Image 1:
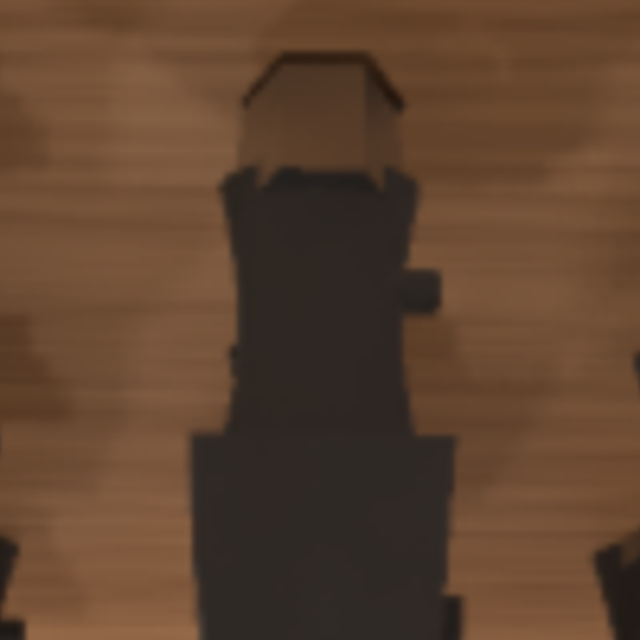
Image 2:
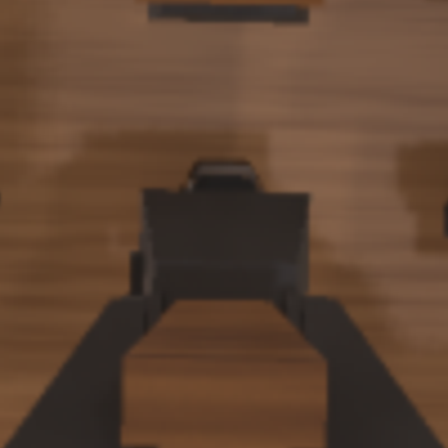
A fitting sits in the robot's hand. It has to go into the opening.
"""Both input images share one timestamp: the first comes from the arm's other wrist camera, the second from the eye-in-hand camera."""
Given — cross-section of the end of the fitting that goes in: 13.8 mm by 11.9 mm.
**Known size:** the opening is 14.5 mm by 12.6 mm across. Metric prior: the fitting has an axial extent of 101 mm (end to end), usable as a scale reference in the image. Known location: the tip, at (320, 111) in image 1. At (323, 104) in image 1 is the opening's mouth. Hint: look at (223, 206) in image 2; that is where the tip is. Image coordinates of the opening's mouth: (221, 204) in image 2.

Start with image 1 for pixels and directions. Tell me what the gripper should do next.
It's lined up and straight, so push it straight in.
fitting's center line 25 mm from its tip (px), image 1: (319, 342)
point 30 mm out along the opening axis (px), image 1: (323, 383)
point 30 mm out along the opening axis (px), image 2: (221, 243)
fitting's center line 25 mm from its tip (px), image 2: (224, 237)
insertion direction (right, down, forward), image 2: [0.00, -0.01, 1.00]
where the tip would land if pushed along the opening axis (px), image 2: (223, 205)
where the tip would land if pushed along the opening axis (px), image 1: (320, 103)
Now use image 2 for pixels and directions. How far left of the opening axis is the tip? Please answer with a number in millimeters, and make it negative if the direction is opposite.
-0.3
